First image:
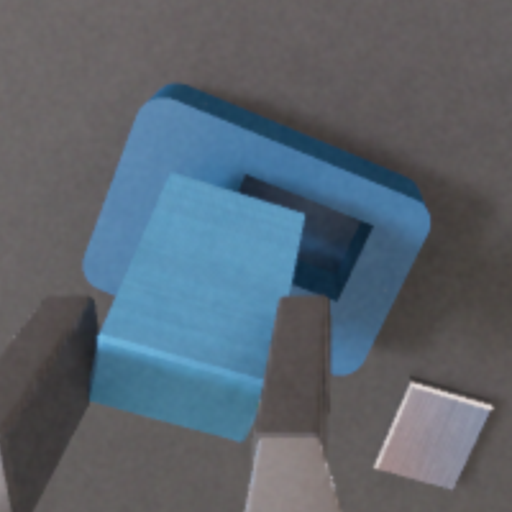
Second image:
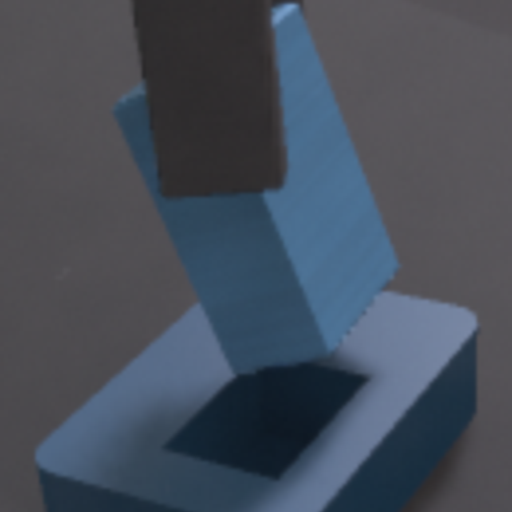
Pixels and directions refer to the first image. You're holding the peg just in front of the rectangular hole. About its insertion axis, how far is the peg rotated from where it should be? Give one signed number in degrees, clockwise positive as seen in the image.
-4°
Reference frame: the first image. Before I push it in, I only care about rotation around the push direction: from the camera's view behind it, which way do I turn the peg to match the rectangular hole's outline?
Clockwise
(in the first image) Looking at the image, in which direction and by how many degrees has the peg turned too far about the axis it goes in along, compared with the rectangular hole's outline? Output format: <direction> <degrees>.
counterclockwise 4
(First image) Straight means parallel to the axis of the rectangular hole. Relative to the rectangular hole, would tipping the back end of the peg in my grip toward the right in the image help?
Yes
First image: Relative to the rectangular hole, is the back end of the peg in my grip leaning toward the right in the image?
No
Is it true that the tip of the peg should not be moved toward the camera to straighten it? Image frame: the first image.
Yes
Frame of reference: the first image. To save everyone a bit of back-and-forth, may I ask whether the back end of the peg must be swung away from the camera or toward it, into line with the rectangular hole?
Toward
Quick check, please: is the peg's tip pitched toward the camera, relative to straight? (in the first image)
Yes
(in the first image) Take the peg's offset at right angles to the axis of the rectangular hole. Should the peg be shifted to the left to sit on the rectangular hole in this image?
No
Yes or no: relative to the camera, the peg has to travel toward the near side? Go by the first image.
No
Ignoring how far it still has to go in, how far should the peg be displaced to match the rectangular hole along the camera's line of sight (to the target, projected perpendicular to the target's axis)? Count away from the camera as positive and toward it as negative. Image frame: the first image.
+4.3 mm
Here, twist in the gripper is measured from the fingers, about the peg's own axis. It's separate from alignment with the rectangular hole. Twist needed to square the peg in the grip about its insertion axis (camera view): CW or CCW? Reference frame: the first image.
CCW
